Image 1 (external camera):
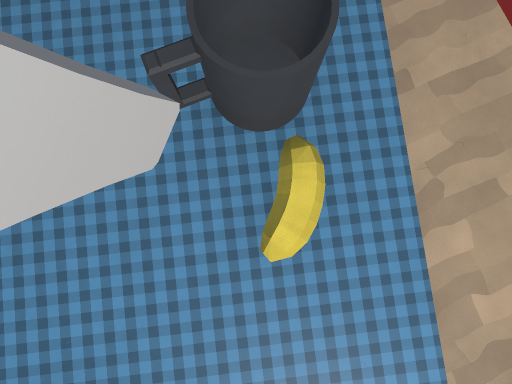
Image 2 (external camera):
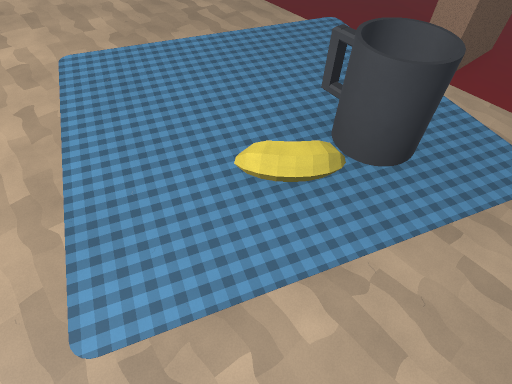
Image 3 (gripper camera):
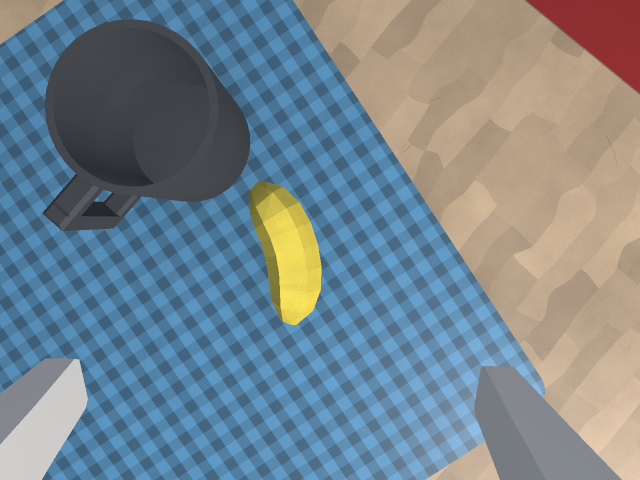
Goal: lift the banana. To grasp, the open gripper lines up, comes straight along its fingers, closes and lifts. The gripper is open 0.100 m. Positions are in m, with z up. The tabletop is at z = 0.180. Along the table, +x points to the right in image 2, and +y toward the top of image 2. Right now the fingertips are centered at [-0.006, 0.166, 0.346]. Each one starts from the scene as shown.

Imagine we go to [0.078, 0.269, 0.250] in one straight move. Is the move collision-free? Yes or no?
No

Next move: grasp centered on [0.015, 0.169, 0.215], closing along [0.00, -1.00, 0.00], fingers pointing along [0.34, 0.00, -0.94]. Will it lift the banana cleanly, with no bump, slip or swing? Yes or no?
No

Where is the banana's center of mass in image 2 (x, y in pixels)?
[292, 160]

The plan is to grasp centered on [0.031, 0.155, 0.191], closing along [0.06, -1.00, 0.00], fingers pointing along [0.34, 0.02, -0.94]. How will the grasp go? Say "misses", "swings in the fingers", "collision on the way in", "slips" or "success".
success

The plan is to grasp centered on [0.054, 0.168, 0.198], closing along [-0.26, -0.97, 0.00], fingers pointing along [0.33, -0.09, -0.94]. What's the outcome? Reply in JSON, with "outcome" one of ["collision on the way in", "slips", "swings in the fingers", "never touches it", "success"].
{"outcome": "collision on the way in"}
